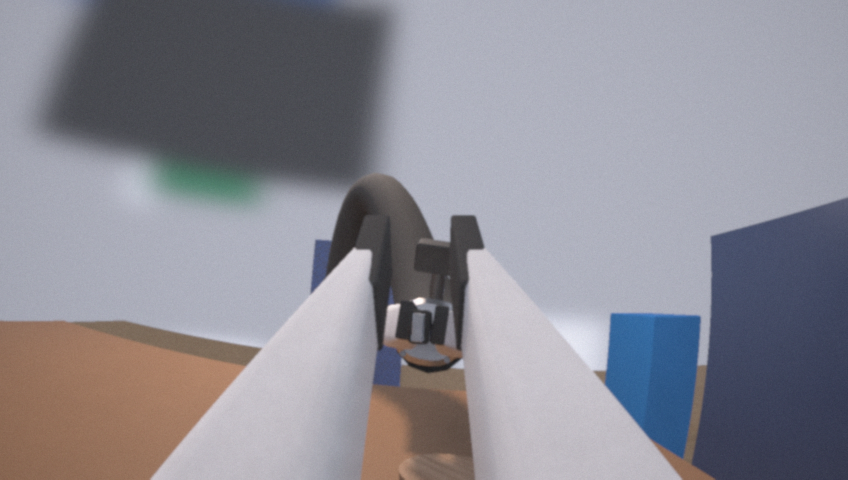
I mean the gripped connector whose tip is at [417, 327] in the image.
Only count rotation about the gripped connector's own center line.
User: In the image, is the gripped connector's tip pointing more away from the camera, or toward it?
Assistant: toward
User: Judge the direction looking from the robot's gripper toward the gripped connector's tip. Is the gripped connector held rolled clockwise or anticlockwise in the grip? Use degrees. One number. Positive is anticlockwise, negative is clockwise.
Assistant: -5
